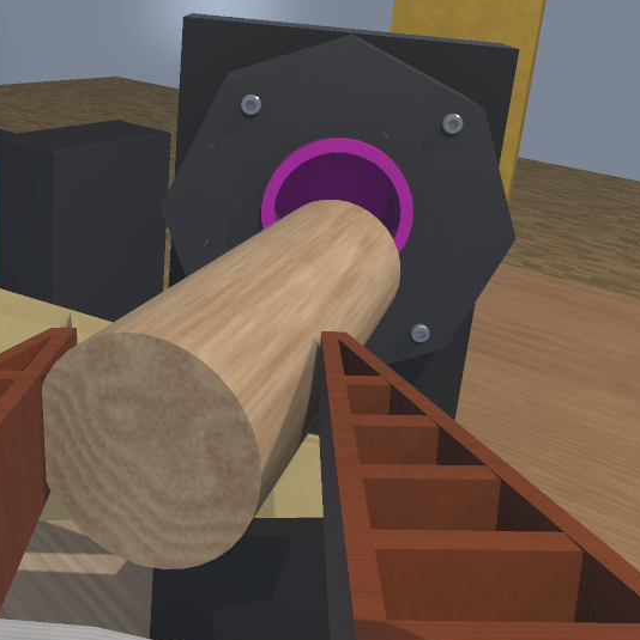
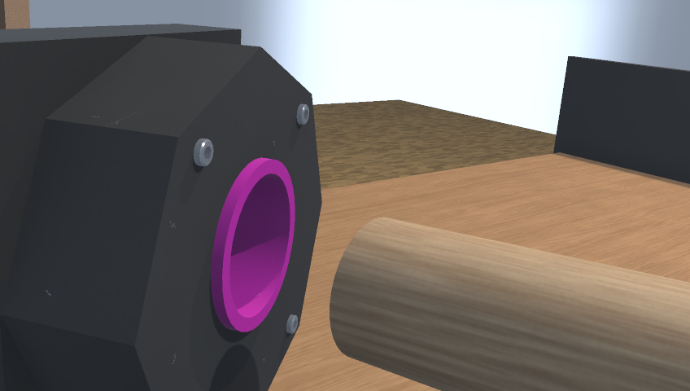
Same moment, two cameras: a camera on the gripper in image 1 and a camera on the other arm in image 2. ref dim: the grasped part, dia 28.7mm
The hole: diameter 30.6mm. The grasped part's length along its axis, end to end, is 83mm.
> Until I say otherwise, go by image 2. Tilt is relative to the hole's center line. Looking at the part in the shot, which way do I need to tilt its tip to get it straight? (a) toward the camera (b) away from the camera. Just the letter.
a
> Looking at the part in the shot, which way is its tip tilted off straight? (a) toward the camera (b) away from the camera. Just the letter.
b
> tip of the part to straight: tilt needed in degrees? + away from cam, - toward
-18°
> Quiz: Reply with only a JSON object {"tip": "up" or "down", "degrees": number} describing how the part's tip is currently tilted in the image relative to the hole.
{"tip": "up", "degrees": 4}
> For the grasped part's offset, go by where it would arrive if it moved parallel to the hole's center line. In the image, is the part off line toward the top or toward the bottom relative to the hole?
Toward the bottom
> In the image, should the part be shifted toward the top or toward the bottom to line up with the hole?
Toward the top
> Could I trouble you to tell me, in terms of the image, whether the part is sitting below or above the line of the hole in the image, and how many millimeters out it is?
Below, 4 mm
